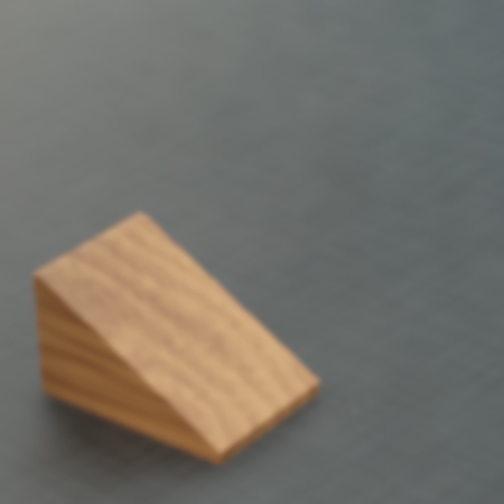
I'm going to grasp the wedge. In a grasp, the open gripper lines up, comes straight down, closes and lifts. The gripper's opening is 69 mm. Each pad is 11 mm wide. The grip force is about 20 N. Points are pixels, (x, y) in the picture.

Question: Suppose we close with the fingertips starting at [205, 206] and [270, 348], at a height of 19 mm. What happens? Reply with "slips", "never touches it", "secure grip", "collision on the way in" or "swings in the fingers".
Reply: slips
